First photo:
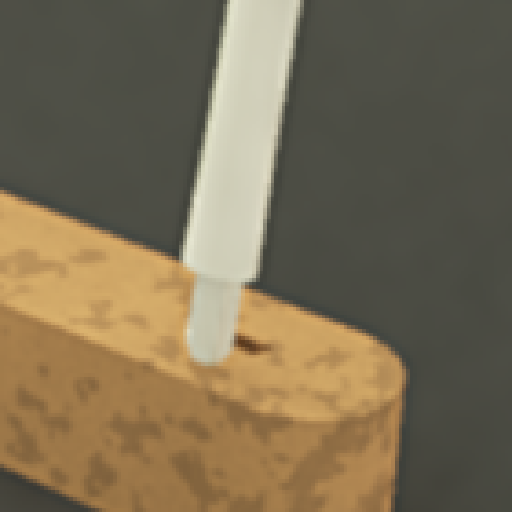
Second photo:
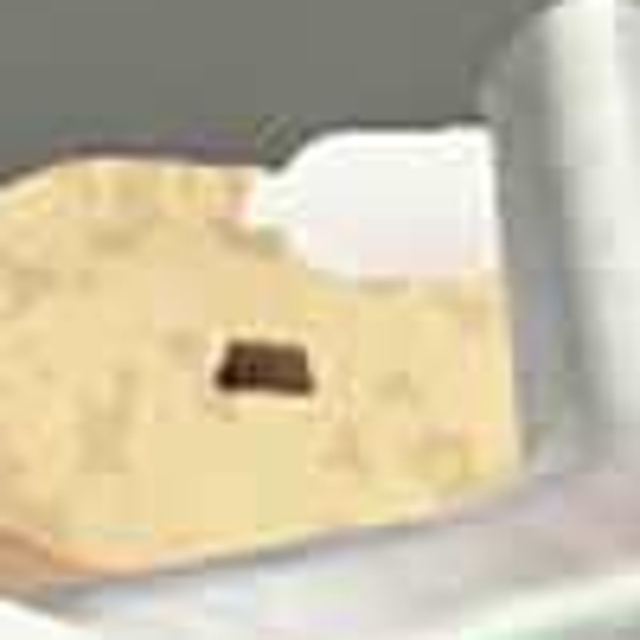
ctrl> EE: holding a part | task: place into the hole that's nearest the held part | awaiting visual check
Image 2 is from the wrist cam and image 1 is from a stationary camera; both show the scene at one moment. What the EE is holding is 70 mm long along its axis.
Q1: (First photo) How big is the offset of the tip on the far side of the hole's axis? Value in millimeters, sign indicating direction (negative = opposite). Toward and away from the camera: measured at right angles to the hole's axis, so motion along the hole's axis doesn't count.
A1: -5.7
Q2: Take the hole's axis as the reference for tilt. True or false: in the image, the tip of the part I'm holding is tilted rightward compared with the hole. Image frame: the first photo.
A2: False
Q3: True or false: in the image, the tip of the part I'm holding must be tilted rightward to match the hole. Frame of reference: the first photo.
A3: True
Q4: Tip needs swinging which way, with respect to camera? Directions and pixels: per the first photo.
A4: Away from the camera.
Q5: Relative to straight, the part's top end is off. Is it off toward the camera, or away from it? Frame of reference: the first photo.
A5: away
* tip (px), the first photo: (203,360)
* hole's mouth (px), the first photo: (244,344)
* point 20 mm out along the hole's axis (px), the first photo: (259,145)
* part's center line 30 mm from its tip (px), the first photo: (258,36)
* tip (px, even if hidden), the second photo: (273,209)
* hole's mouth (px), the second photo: (266,367)
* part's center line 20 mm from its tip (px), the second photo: (473,202)
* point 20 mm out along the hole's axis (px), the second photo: (467,293)
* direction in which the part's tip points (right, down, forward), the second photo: [-0.38, 0.14, 0.92]
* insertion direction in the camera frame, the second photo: [-0.38, 0.30, 0.87]
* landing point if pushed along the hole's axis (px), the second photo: (262,214)
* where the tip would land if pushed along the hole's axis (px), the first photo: (202,372)
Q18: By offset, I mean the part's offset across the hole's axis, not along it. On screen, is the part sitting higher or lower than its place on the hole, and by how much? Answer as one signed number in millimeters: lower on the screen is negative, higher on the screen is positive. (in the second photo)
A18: +6.2 mm
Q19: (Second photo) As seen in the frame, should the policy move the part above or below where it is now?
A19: Below
